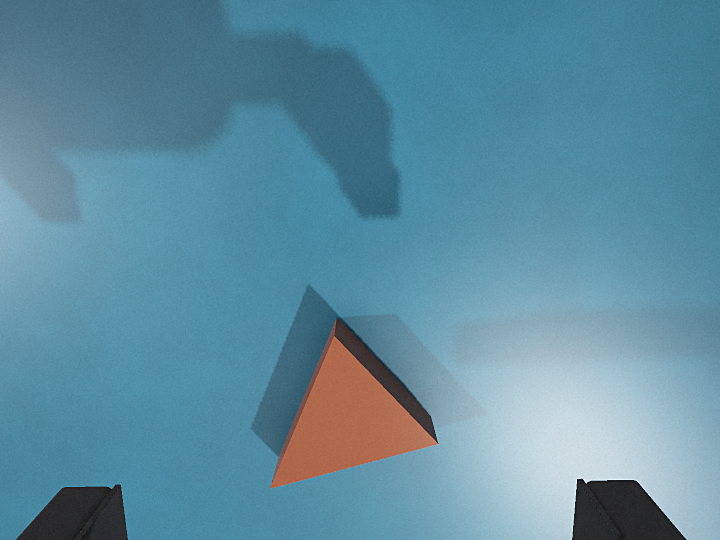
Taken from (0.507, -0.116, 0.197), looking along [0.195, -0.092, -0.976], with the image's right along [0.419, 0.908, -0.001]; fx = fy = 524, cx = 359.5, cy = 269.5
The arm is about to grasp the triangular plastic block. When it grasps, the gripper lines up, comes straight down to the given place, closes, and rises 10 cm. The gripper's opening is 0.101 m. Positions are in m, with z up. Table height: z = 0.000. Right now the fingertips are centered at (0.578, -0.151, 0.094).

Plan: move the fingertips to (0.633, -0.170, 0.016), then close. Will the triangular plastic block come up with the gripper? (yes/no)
no

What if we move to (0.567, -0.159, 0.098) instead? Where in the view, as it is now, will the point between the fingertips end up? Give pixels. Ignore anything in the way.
(290, 499)
